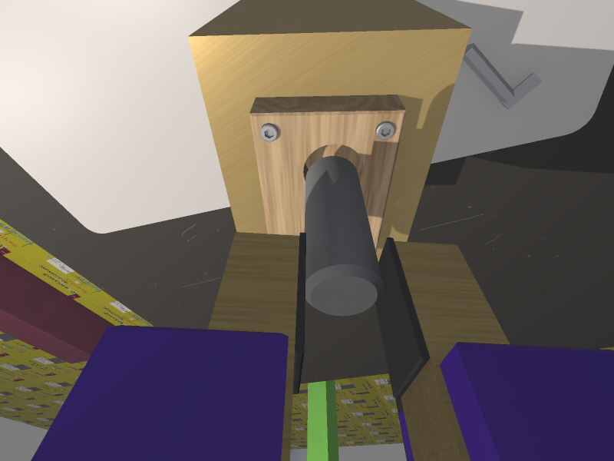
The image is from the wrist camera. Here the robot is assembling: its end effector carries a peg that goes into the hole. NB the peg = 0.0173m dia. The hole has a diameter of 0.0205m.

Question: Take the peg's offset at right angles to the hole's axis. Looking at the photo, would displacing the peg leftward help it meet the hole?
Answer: No

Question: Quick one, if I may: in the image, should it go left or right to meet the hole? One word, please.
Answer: right

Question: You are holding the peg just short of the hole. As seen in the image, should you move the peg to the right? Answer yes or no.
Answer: Yes

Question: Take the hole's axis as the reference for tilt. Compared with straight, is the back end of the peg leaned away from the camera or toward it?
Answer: Toward the camera
